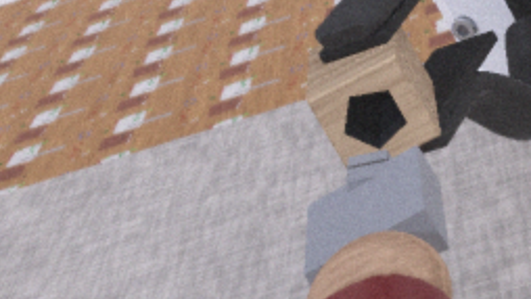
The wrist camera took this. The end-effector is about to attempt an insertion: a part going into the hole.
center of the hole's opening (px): [373, 118]
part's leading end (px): [373, 176]
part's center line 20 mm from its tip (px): [376, 243]
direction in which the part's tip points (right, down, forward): [-0.08, -0.33, 0.94]
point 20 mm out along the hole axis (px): [376, 171]
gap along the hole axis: 30.6 mm
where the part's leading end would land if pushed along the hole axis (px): [370, 95]
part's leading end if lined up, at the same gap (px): [377, 202]
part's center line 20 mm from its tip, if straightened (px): [376, 243]

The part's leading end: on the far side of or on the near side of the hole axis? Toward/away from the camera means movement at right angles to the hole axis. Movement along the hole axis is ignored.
near side

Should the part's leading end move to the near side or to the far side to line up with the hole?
far side

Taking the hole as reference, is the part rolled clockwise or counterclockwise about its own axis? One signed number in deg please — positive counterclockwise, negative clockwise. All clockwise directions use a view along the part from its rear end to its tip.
2
